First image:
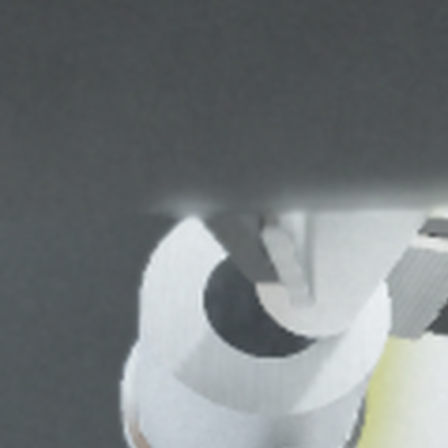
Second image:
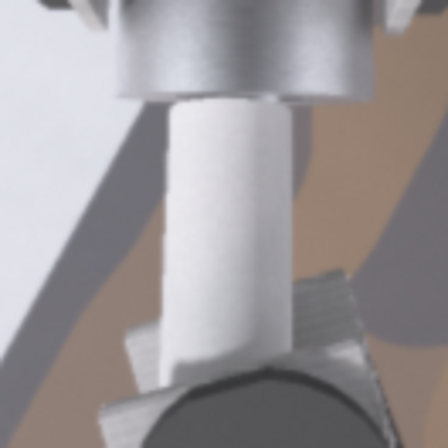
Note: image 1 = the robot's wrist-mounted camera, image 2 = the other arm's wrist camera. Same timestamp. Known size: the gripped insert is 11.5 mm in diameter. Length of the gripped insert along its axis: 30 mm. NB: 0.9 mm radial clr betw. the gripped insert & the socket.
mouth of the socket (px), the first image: [268, 300]
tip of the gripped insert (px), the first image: [310, 287]
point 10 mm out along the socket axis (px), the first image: [280, 248]
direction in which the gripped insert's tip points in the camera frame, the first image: [-0.35, 0.55, 0.76]
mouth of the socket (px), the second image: [244, 98]
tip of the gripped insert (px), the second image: [231, 111]
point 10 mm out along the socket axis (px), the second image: [242, 202]
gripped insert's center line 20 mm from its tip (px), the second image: [226, 335]
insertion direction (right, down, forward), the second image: [0.01, -0.98, 0.18]
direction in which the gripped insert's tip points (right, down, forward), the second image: [0.01, -0.94, 0.34]
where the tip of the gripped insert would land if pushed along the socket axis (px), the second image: [231, 96]
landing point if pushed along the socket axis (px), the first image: [308, 293]
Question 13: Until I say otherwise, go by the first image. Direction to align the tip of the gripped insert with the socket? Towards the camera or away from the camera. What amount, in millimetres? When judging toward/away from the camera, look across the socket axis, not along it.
towards, 2 mm
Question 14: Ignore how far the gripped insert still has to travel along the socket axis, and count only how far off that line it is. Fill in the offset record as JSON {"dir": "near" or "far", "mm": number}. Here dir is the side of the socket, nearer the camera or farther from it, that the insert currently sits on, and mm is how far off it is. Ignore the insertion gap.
{"dir": "far", "mm": 2}
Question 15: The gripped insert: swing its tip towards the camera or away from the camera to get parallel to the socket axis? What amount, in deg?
away, 1.6°
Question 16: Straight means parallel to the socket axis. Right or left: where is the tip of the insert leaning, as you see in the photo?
left
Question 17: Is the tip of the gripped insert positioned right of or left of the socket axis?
right
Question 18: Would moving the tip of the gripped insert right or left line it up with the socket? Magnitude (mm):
left, 4 mm
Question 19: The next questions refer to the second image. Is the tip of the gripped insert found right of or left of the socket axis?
left
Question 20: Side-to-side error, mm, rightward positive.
-1 mm
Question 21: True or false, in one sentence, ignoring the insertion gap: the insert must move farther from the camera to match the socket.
True, it must move farther from the camera.
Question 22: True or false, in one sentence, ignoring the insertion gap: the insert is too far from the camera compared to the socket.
False, it is not too far from the camera.
